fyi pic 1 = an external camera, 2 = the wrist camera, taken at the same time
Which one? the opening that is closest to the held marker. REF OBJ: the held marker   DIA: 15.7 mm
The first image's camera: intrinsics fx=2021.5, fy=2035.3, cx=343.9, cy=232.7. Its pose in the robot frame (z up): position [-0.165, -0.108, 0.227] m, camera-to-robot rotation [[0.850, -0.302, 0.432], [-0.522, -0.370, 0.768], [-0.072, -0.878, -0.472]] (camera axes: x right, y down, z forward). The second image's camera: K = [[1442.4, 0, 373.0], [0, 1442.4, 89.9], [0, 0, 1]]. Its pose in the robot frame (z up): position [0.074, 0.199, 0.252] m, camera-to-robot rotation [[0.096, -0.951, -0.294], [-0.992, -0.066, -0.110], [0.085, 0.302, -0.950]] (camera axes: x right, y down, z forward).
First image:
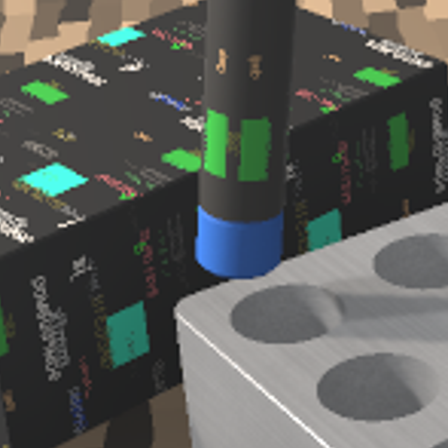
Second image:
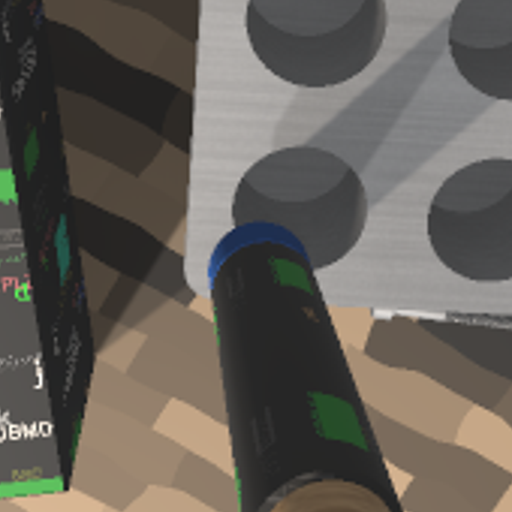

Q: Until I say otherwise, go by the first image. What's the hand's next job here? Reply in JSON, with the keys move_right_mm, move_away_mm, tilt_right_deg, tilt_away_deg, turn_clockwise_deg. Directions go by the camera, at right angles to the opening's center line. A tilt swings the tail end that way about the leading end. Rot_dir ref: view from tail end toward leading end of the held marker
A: {"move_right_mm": 8.2, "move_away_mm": -3.0, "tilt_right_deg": -8, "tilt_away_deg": -1, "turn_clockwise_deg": 0}

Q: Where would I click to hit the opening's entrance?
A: [287, 313]

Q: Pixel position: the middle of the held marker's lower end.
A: [238, 262]

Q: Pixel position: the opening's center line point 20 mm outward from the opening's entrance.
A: [278, 218]

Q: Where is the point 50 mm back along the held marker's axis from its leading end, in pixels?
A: [251, 8]

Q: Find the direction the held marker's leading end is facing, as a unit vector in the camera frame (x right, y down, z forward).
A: [-0.07, 0.89, 0.45]

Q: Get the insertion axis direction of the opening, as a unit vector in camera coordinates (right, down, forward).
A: [0.07, 0.88, 0.47]

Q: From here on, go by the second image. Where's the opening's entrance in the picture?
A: [300, 210]

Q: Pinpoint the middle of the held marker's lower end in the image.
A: [258, 268]

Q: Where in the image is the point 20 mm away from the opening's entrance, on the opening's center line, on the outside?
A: [305, 261]

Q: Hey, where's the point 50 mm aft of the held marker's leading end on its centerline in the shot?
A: [289, 389]

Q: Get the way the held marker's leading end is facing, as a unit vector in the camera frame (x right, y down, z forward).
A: [-0.15, -0.18, 0.97]

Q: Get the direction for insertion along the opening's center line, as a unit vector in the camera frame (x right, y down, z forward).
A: [-0.09, -0.30, 0.95]

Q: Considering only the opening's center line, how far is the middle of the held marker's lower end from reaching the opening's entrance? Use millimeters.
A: 10.3 mm

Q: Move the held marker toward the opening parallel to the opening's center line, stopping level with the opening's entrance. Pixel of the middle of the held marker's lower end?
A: [258, 242]

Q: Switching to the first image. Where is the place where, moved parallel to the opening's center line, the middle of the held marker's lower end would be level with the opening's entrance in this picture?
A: [243, 309]

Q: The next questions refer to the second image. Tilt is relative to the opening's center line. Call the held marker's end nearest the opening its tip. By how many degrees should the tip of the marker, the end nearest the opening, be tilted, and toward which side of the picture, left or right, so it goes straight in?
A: 4° to the right

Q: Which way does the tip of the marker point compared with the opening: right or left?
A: Left
